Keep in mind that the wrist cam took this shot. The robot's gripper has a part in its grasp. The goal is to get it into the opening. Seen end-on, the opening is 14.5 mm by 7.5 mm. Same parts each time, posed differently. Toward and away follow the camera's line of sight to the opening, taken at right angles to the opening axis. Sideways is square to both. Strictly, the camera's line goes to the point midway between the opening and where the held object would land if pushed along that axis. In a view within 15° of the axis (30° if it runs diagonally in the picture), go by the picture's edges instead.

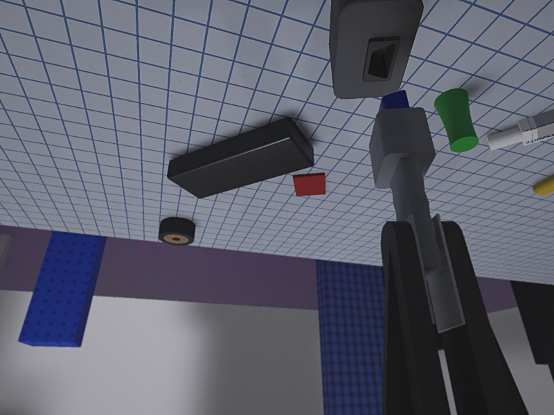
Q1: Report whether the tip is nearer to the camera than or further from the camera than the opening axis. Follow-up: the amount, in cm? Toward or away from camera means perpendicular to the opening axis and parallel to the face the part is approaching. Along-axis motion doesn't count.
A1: 0.00 cm

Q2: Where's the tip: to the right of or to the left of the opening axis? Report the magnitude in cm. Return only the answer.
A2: right, 0.03 cm

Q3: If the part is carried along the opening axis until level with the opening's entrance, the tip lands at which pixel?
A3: (381, 62)

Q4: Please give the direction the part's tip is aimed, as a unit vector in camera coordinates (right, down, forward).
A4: [0.00, -0.89, 0.45]

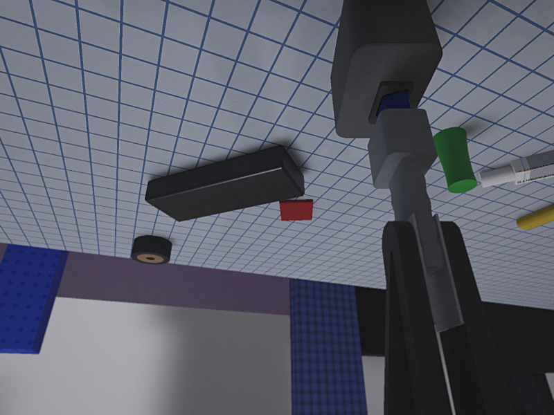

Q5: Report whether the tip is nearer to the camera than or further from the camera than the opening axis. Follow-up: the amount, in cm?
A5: 0.00 cm

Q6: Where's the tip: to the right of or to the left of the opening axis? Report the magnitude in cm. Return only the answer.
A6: 0.00 cm

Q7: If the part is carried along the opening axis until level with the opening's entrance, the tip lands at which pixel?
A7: (390, 106)

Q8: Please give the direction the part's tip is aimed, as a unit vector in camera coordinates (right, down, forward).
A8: [0.00, -0.89, 0.46]

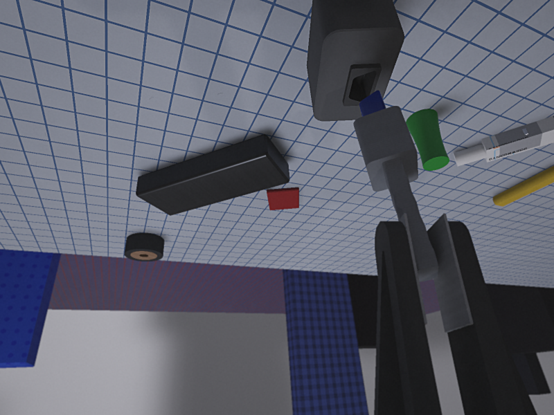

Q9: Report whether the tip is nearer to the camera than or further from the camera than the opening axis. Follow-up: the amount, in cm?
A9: nearer, 0.40 cm

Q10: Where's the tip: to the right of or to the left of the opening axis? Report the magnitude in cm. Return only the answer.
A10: right, 0.16 cm

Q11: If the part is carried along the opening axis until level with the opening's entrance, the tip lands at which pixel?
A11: (364, 78)

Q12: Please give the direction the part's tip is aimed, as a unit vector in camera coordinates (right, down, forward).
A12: [-0.13, -0.88, 0.46]
